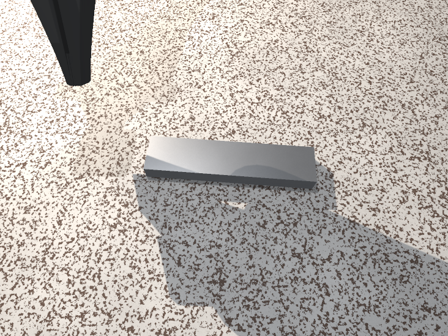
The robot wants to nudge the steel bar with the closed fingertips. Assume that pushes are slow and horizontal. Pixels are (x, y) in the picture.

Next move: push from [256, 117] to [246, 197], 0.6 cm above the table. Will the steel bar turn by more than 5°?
Yes
